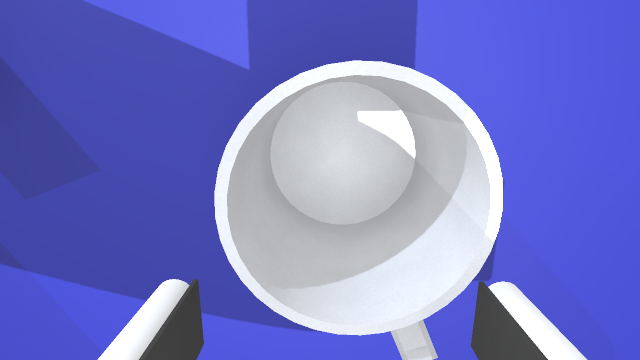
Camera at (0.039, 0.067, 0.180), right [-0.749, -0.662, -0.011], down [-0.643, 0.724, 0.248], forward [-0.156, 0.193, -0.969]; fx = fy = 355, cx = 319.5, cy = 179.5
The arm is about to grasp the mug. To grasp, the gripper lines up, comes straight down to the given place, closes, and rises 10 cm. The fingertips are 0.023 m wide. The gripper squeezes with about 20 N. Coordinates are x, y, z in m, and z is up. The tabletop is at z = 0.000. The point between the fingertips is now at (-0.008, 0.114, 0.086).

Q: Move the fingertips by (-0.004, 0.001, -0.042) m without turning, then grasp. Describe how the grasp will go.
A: It's held firmly, and lifts cleanly.

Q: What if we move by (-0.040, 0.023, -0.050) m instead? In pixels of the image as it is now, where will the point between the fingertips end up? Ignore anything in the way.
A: (363, 329)

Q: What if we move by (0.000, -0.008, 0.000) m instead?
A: (354, 296)

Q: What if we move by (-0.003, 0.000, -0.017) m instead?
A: (341, 287)

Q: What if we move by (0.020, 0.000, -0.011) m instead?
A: (291, 257)
